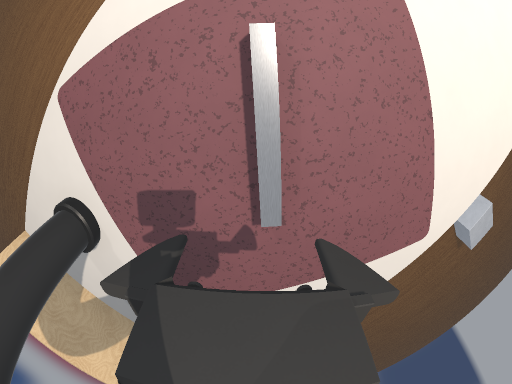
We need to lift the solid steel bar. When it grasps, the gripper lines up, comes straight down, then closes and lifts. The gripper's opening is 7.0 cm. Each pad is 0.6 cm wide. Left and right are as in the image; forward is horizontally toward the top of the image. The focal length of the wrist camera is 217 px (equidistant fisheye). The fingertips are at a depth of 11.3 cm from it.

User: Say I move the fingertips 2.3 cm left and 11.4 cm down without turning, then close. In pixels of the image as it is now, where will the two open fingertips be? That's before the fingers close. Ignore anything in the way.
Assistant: (196, 169) and (265, 171)

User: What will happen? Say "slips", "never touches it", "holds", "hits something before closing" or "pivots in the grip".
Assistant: hits something before closing

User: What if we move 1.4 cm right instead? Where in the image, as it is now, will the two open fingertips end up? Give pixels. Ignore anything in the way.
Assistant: (211, 239) and (338, 241)

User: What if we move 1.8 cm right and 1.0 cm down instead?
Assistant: (220, 229) and (339, 231)

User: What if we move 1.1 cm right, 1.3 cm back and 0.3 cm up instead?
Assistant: (208, 260) and (331, 261)

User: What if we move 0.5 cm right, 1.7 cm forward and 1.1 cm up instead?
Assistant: (185, 222) and (335, 226)

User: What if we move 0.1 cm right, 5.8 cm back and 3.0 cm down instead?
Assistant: (210, 272) and (296, 274)

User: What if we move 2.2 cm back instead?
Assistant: (193, 266) and (309, 269)

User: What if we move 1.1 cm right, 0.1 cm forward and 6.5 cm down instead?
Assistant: (223, 187) and (309, 190)

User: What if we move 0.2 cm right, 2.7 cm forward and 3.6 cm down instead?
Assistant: (200, 169) and (309, 173)
